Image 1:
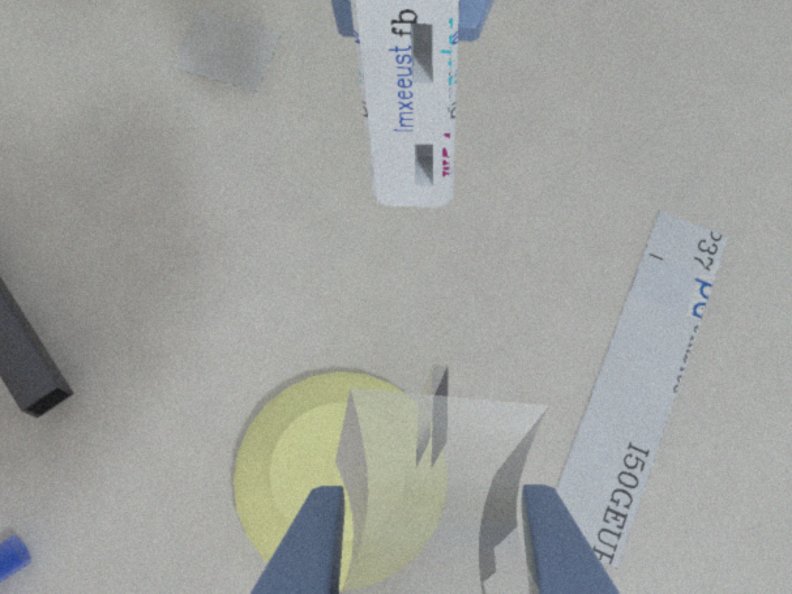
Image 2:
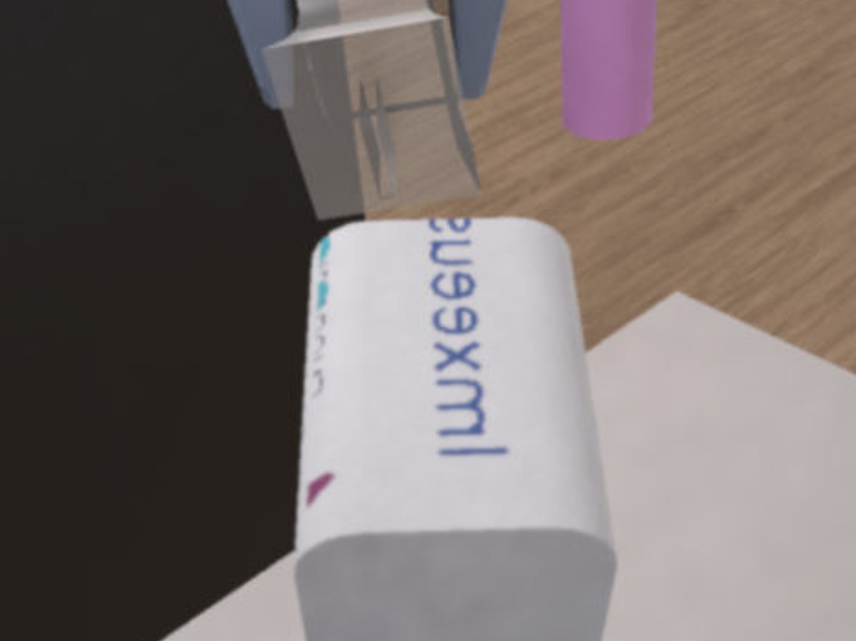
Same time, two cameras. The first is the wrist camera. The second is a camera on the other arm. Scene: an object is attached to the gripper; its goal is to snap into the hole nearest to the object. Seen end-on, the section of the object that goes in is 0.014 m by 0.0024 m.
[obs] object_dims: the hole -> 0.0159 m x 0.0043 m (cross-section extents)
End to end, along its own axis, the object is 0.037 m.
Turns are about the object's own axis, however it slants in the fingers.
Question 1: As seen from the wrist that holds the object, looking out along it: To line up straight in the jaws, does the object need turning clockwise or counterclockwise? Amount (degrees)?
10° counterclockwise
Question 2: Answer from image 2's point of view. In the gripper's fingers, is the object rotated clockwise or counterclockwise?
counterclockwise
